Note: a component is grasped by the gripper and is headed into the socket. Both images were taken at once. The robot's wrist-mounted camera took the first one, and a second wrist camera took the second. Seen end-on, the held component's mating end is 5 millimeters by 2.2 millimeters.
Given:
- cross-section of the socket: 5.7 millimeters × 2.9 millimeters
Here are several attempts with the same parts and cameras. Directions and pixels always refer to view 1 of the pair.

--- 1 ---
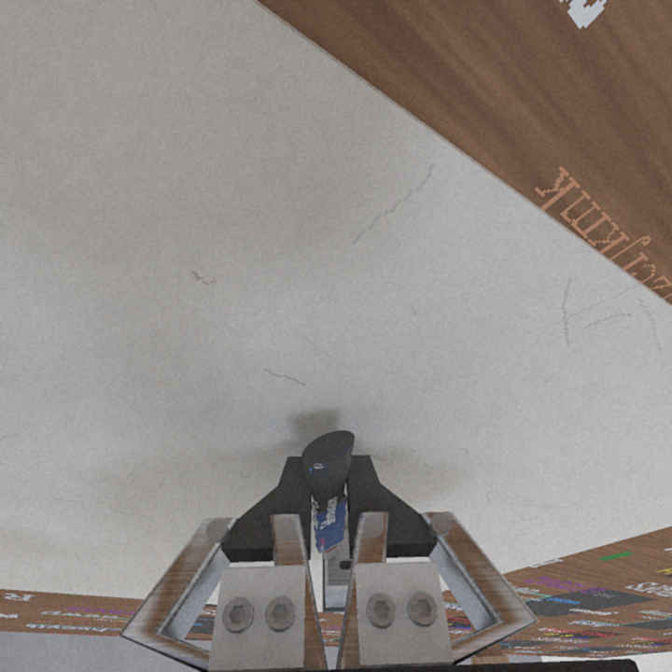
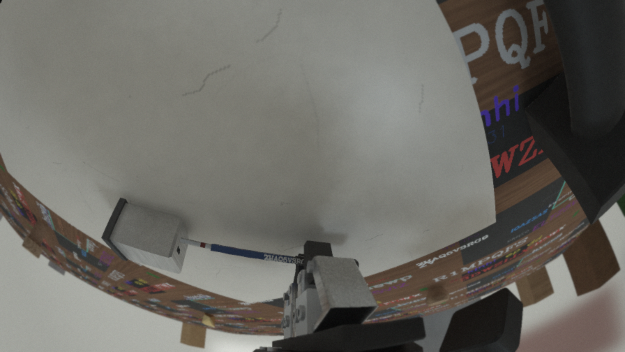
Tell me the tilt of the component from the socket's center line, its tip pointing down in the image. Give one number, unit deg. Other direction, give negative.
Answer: 0
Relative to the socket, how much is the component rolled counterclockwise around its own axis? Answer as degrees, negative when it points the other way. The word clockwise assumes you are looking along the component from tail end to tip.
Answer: 26
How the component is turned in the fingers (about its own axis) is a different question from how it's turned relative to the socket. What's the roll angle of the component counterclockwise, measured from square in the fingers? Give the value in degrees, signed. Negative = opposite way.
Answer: 26
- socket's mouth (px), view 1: (347, 564)
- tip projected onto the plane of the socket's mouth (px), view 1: (330, 556)

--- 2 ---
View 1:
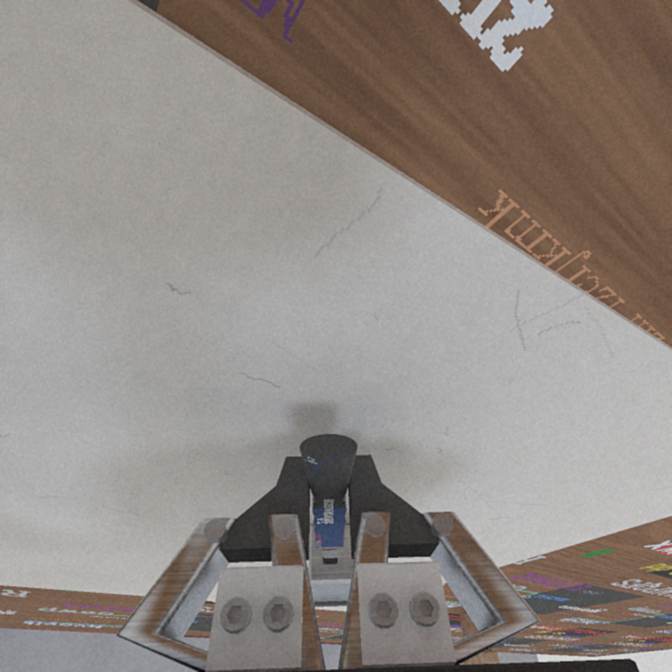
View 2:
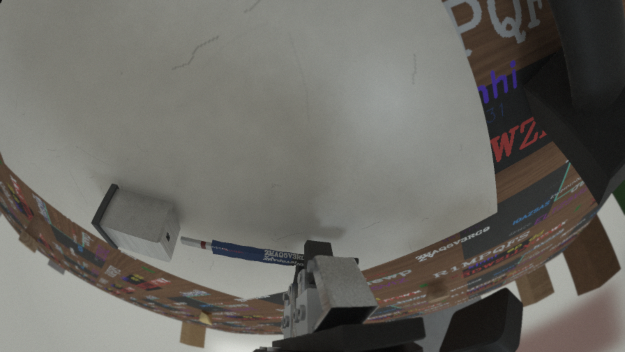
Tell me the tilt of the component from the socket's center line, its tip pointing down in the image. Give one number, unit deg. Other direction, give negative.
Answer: 0
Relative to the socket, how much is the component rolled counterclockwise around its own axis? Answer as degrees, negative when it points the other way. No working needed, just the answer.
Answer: 0
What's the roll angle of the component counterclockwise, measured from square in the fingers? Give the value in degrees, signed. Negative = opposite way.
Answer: 0
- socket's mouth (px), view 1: (330, 559)
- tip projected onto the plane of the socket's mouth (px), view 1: (330, 559)

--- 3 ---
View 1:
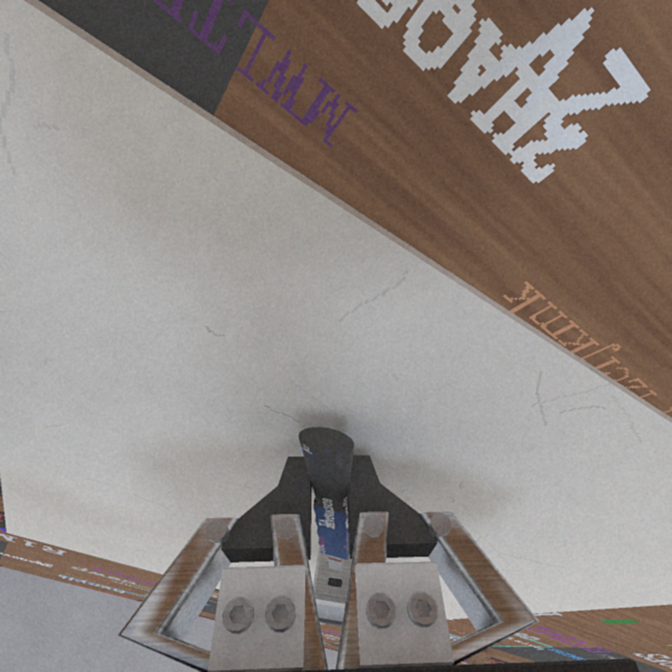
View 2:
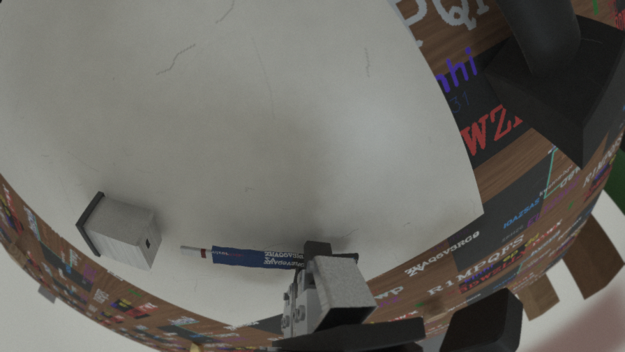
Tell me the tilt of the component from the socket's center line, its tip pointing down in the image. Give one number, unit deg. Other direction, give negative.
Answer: 4
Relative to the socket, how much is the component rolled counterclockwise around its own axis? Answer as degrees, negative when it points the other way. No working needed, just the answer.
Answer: -7
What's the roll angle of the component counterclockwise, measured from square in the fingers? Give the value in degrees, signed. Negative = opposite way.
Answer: -17
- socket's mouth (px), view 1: (335, 582)
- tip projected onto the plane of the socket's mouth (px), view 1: (335, 578)

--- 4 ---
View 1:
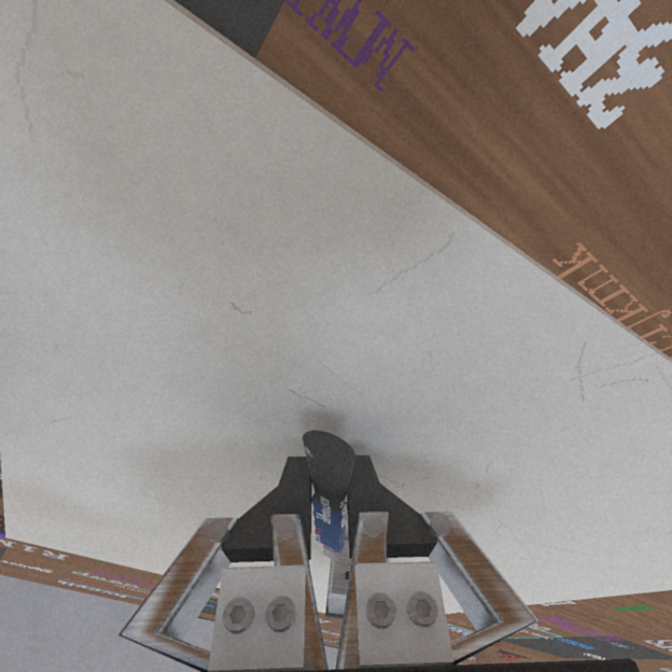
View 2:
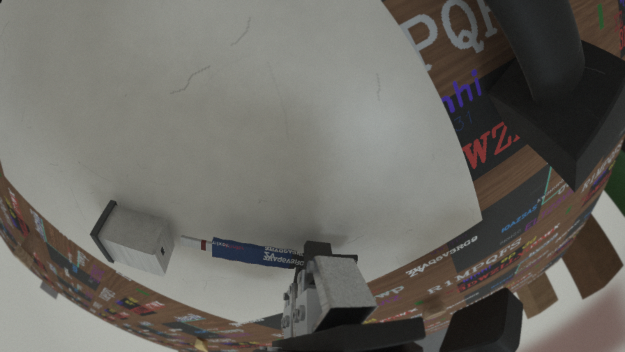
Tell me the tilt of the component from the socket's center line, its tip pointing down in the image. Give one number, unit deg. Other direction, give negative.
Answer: 0
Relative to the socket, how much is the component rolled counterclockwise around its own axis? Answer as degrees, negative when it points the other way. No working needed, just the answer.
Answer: -20
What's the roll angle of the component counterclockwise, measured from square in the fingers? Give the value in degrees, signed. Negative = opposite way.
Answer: -28
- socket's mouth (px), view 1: (352, 575)
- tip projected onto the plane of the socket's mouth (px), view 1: (330, 562)

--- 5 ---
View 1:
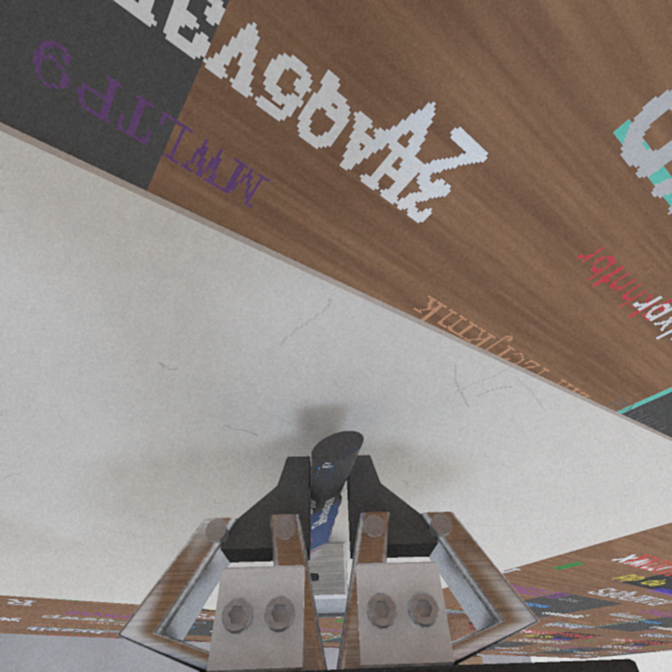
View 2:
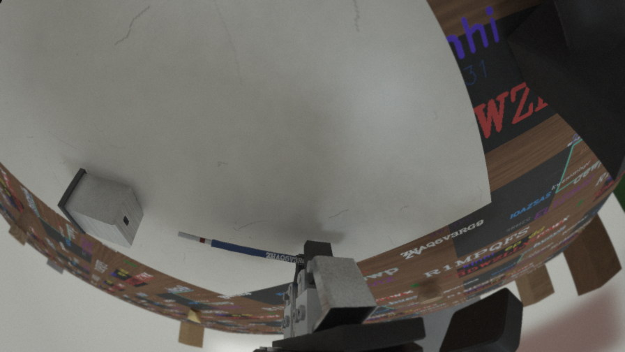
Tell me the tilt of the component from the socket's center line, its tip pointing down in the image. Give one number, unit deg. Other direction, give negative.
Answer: 0
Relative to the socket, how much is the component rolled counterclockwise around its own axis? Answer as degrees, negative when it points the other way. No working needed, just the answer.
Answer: 26
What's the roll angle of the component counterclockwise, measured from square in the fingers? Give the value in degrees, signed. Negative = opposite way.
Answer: 26
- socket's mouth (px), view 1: (312, 577)
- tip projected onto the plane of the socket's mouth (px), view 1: (314, 574)

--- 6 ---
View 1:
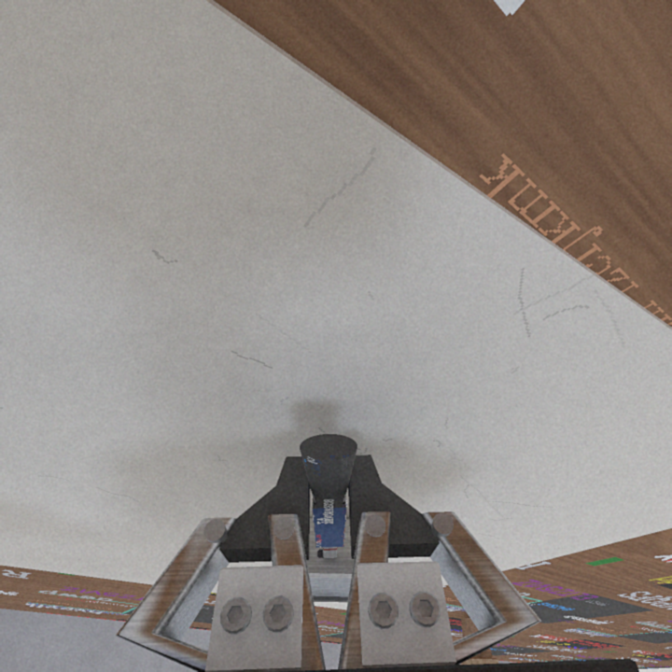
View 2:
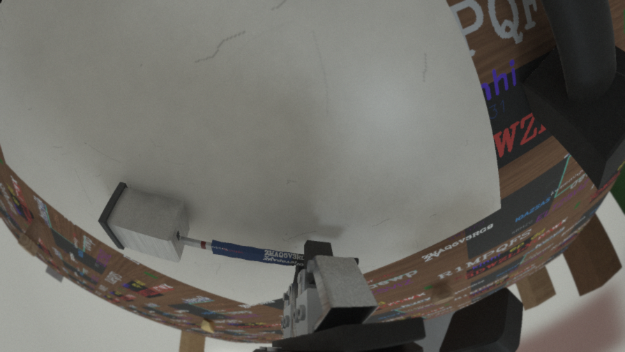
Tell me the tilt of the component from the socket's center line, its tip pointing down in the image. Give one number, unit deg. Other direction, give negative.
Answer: 0
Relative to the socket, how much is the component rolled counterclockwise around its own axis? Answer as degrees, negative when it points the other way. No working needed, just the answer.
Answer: 2
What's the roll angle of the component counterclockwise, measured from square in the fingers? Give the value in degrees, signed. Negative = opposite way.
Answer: 0
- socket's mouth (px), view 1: (324, 553)
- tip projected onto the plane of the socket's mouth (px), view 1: (330, 555)
